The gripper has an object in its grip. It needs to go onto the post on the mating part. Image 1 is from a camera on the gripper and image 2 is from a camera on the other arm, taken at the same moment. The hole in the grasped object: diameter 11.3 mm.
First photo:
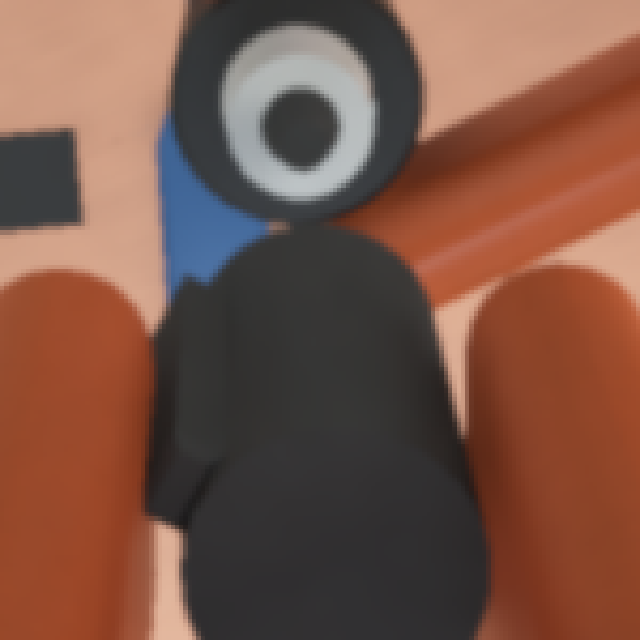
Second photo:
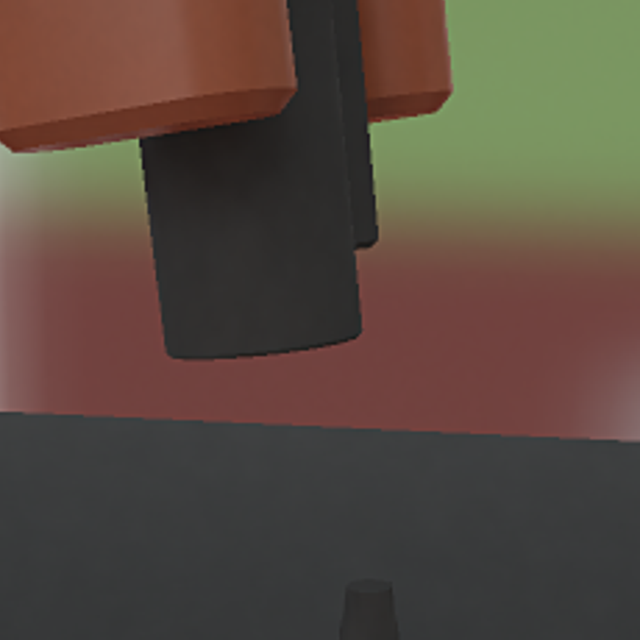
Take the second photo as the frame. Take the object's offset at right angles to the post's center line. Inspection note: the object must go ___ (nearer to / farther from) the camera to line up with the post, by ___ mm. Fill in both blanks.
Nearer to, 3.5 mm

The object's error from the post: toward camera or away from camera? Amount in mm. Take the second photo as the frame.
Away from camera, 3.5 mm.

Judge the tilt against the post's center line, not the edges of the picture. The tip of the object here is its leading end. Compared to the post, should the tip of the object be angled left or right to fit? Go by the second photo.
Left.

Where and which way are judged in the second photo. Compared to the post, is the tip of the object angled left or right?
Right.

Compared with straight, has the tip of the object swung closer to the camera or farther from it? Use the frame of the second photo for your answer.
closer

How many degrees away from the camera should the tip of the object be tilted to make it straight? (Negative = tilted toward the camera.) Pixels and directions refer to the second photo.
2°

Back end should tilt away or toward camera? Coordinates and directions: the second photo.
toward

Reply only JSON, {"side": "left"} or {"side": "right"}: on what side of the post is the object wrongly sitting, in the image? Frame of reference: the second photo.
{"side": "left"}

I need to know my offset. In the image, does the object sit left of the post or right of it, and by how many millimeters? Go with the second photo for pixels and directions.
Left of it, 7.2 mm

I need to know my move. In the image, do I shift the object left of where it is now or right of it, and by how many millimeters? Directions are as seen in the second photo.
Right of it, 7.2 mm
